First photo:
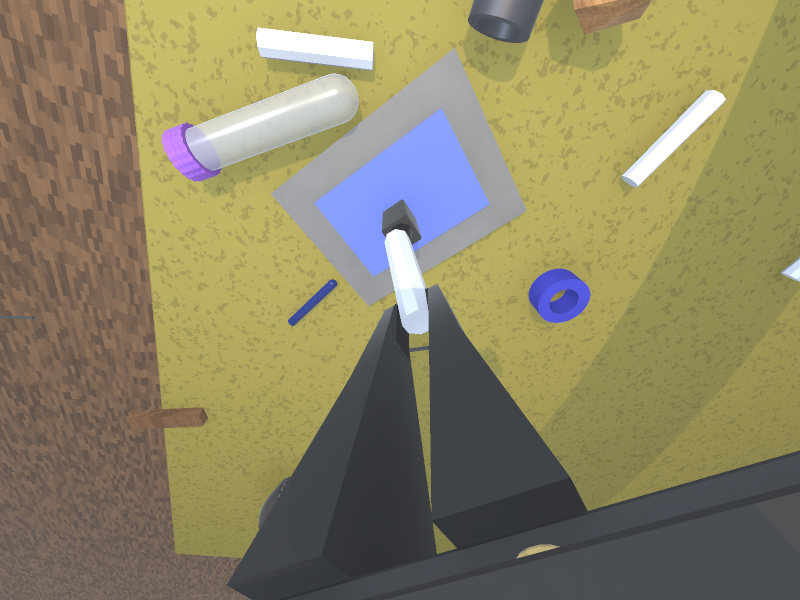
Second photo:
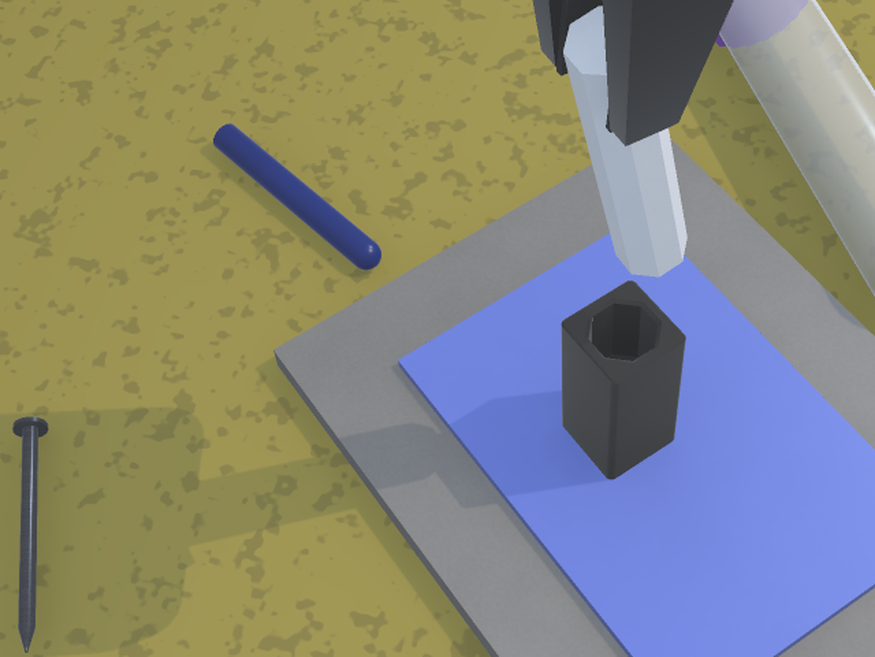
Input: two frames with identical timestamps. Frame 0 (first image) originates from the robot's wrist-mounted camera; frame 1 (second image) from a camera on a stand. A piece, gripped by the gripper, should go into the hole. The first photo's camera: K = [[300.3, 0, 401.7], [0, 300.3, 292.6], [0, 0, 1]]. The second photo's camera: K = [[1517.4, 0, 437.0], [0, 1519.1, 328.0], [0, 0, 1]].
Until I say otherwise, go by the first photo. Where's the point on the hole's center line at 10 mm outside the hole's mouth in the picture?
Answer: [402, 241]

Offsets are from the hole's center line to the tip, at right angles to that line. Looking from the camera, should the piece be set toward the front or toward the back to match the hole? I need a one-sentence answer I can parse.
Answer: It should be set toward the back.

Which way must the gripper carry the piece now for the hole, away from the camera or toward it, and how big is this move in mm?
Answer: Away from the camera, 4.9 mm.

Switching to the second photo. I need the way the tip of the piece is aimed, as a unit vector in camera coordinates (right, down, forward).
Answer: [0.23, 0.45, 0.86]

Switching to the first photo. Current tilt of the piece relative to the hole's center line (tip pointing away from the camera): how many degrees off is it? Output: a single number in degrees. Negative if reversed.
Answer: -10

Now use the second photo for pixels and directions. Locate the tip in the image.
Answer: [651, 246]

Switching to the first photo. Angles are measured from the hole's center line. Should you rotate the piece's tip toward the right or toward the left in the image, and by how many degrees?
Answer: Toward the right, 5°

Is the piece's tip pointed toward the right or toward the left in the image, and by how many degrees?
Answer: Toward the left, 5°

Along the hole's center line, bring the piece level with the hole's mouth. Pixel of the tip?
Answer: [395, 227]

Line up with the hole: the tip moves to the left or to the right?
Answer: right

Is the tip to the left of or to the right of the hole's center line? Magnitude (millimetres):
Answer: 3.0 mm left

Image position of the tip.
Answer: [396, 240]

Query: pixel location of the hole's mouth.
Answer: [401, 234]

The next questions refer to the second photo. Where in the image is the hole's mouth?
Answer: [623, 329]

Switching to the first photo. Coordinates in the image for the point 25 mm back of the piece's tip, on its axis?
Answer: [404, 268]

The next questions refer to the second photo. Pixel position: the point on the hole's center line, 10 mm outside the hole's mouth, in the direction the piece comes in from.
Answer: [625, 299]

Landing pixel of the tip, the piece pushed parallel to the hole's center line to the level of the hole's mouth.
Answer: [646, 313]

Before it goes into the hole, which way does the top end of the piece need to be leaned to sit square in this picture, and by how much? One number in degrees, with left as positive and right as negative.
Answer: -8°

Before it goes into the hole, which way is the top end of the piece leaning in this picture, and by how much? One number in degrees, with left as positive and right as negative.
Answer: 8°
